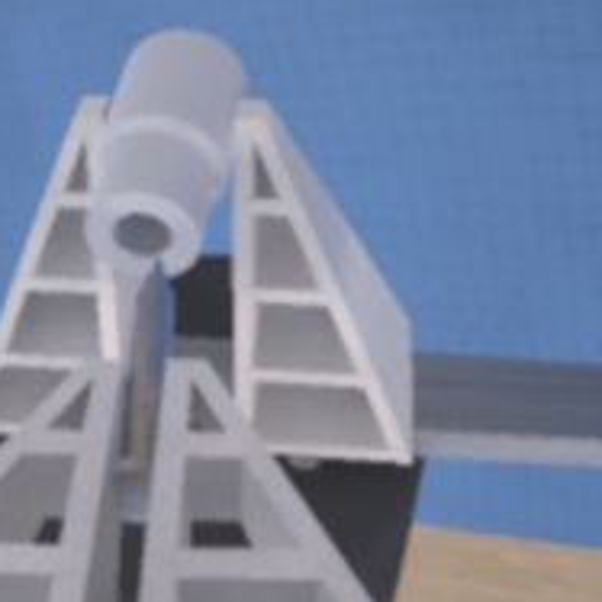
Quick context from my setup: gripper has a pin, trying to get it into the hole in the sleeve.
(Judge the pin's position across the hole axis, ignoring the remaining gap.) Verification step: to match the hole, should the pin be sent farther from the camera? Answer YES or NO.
YES
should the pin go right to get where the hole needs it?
no
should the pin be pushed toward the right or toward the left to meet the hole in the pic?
toward the left
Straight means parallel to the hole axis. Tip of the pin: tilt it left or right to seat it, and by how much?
Right by 5.8°
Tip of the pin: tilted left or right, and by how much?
Left by 5.8°
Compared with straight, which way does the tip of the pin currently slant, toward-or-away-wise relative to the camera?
Away from the camera
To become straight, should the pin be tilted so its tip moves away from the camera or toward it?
It should be tilted so its tip moves toward the camera.
